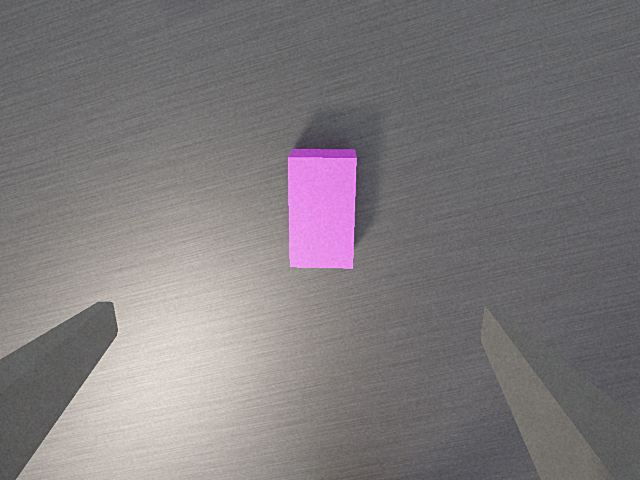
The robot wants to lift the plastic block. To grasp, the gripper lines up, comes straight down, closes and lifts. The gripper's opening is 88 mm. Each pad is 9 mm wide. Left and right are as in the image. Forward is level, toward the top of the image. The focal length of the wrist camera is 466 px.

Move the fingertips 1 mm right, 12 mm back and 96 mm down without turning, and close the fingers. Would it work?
No
